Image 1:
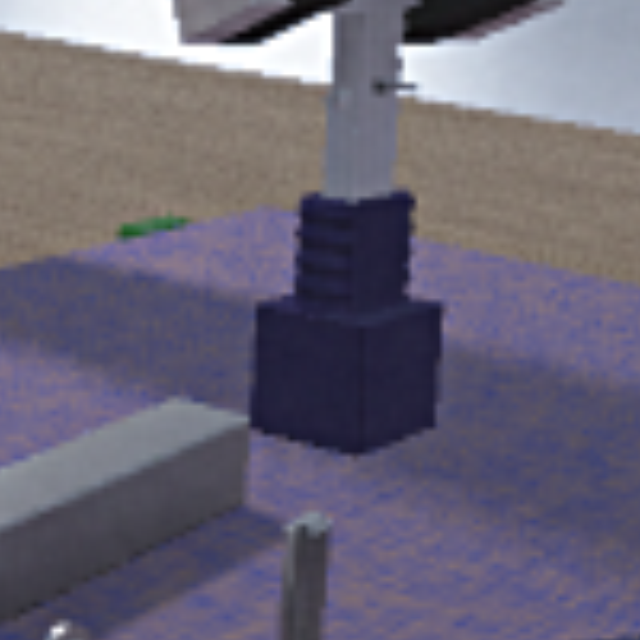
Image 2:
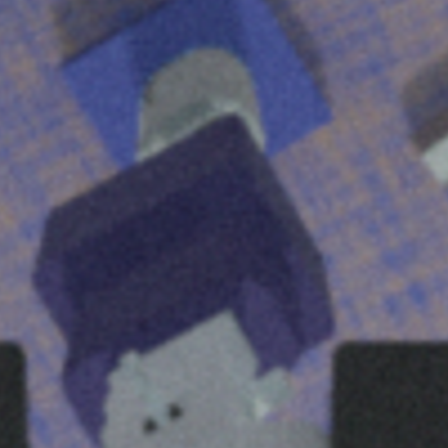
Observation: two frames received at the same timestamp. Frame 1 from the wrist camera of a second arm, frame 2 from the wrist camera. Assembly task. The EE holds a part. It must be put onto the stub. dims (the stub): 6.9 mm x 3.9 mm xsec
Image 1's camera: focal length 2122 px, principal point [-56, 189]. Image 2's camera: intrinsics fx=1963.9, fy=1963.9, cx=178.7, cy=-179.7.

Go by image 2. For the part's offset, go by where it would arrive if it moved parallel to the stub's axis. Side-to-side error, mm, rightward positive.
-1.7 mm
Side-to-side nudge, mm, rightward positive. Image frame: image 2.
1.7 mm
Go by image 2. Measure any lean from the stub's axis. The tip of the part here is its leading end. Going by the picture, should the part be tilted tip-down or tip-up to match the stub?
tip-down
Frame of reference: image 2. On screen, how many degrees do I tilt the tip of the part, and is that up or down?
2°, down
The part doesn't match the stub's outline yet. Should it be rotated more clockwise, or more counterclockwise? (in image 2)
It should be rotated more counterclockwise.
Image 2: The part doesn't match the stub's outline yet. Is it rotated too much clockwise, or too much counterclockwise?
It's rotated too much clockwise.
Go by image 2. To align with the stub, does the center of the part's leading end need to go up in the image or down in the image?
down
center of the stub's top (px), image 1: [309, 518]
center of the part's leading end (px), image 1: [342, 428]
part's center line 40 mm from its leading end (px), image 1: [364, 90]
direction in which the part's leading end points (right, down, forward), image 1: [-0.03, 0.99, 0.17]
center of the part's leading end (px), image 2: [185, 239]
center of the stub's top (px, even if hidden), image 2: [204, 237]
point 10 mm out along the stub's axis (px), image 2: [206, 269]
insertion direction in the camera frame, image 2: [0.00, -0.05, 1.00]
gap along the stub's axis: 12.1 mm
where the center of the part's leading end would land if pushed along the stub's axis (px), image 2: [184, 202]
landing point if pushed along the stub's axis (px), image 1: [334, 526]
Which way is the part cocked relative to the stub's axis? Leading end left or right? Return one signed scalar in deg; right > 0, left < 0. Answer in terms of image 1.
1
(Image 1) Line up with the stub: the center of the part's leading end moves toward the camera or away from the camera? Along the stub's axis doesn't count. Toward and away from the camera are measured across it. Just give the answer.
away
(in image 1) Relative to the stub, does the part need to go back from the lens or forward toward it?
Back from the lens, 1.8 mm.
